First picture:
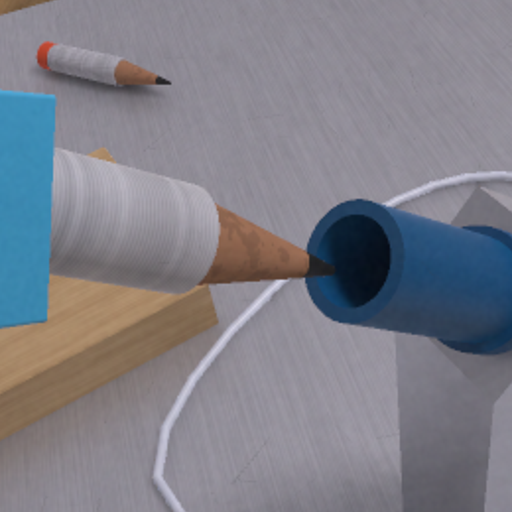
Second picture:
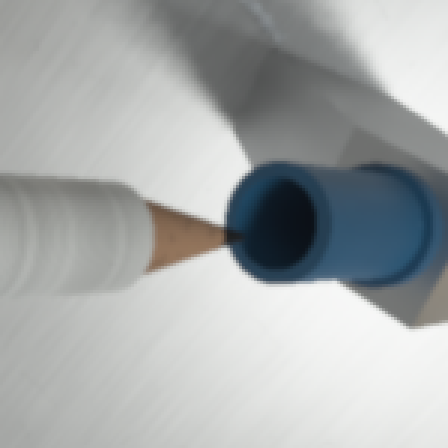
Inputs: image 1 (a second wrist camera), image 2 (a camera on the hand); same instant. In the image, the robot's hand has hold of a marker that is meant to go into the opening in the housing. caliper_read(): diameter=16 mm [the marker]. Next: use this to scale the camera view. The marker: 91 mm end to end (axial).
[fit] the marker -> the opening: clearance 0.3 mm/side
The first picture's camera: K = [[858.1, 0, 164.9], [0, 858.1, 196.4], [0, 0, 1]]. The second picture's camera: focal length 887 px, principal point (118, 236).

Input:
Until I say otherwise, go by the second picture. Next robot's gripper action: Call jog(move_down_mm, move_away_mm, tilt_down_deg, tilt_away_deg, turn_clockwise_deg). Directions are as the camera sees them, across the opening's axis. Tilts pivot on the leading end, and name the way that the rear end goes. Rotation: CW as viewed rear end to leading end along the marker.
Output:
jog(-2.3, -2.4, 0, 0, 0)
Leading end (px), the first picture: (331, 270)
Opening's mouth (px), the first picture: (351, 260)
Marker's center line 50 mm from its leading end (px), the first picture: (82, 217)
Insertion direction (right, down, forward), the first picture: [0.77, 0.19, 0.61]
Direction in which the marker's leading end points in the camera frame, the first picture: [0.77, 0.19, 0.61]
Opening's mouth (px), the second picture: (275, 223)
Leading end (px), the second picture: (240, 236)
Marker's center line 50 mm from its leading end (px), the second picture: (22, 236)
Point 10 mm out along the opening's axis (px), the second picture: (243, 222)
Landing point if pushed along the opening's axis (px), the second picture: (263, 236)
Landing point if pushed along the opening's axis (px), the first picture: (359, 276)
